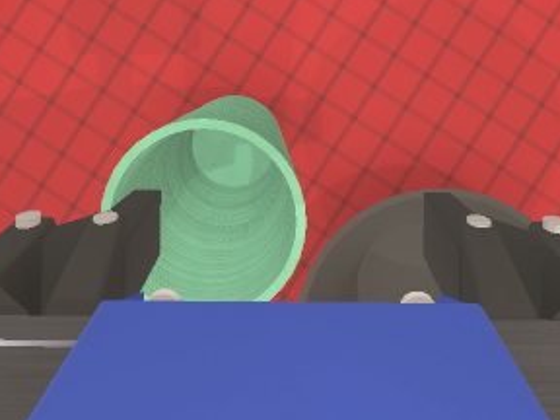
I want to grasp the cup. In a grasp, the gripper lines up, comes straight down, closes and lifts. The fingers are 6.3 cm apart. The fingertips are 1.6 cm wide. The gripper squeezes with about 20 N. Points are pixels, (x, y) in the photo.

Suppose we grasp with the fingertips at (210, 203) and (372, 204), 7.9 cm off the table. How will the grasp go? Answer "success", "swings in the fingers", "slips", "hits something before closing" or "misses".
success
